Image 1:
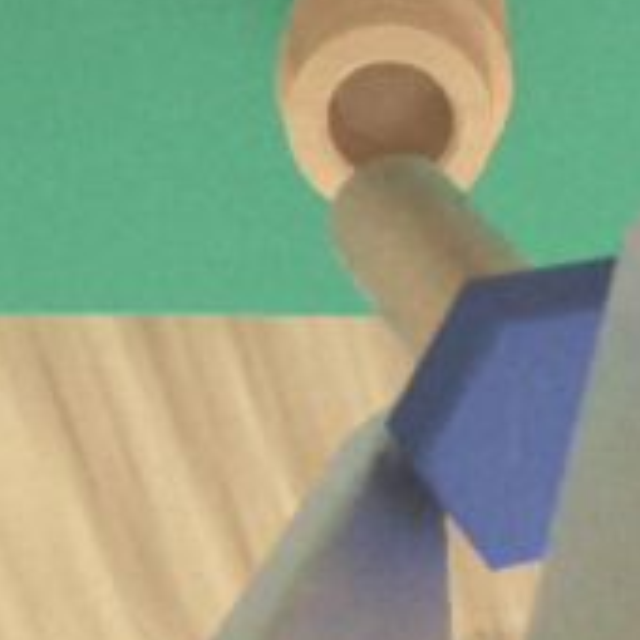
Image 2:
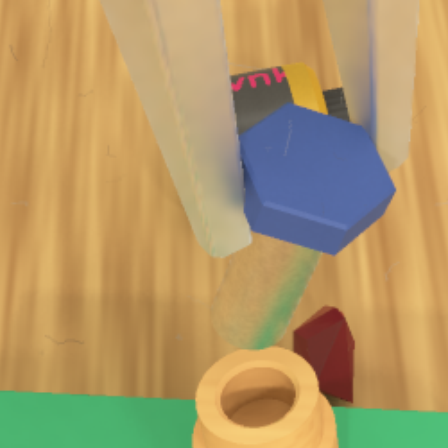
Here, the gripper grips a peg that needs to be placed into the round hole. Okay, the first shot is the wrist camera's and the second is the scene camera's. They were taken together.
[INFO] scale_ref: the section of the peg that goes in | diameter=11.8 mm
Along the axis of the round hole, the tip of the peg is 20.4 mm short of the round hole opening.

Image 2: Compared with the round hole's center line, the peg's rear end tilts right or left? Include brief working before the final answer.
Leading end at (248, 318)
30 mm back along its center line: (302, 196)
If it were straight, that would be at (224, 181)
The difference has a component of 74.5 px right
At about 7.36 px/mm, that's 74.5 / 7.36 = 10.1 mm
Its rear end leans asin(10.1 / 30) = 20° that way, so its leading end points left
So: Right
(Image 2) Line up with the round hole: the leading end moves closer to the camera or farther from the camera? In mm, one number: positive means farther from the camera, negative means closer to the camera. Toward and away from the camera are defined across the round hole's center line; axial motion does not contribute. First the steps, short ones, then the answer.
Image 2: leading end at (248, 318), round hole at (257, 393)
Image 1: leading end at (394, 218), round hole at (390, 124)
Let g be the gap along the axis, d the offset away from image 2's camera, and s the offset to the right in image 2
s ≈ 0.8 mm
In image 2 it looks 11.6 mm out along the axis: 0.6 g + 0.8 d = 11.6
In image 1 it looks 7.9 mm out along the axis: 0.36 g - 0.85 d - 0.38 s = 7.9
Solving: g = 20.6 mm, d = -0.9 mm
So: 0.9
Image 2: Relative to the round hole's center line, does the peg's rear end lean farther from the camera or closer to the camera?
Closer
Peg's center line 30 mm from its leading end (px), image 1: (532, 385)
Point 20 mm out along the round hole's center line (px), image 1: (381, 210)
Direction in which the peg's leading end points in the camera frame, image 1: [-0.41, -0.43, 0.80]
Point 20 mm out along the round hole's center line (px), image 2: (243, 316)
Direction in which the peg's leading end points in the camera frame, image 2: [-0.41, 0.62, 0.67]
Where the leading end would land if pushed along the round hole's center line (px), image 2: (263, 396)
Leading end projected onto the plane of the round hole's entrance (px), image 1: (401, 130)
